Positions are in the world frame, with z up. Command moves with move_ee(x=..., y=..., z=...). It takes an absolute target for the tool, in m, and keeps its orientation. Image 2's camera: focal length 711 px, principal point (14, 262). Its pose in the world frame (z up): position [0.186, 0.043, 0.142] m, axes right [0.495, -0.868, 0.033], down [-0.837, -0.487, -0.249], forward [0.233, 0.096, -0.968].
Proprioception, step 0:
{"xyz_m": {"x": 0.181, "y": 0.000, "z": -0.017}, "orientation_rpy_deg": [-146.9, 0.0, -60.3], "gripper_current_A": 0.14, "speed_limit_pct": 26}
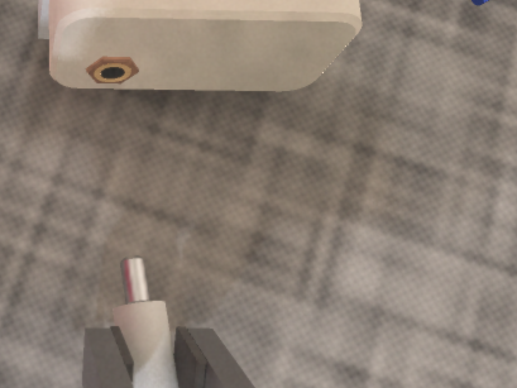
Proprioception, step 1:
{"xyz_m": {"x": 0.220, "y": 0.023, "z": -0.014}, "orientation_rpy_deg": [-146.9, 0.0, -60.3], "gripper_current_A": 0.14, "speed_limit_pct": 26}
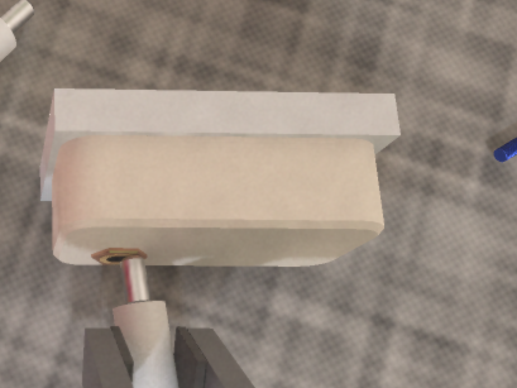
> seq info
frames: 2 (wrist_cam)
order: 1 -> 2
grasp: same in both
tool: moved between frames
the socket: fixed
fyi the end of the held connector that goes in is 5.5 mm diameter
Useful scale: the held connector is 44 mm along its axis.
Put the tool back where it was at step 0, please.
move_ee(x=0.181, y=0.000, z=-0.017)
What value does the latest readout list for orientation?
[-146.9, 0.0, -60.3]
